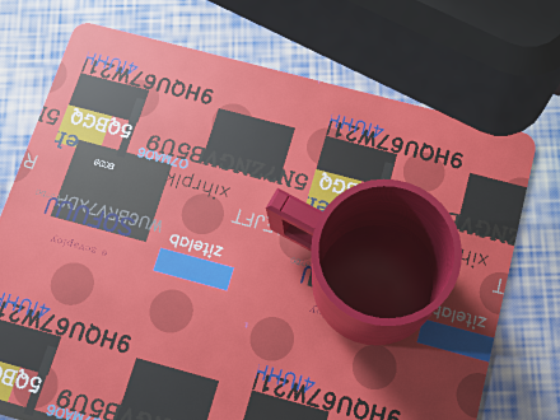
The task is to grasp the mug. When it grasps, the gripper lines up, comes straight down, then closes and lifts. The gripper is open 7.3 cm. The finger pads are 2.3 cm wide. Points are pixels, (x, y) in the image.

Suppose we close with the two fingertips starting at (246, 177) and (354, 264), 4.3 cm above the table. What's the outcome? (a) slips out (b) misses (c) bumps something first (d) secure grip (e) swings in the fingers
d
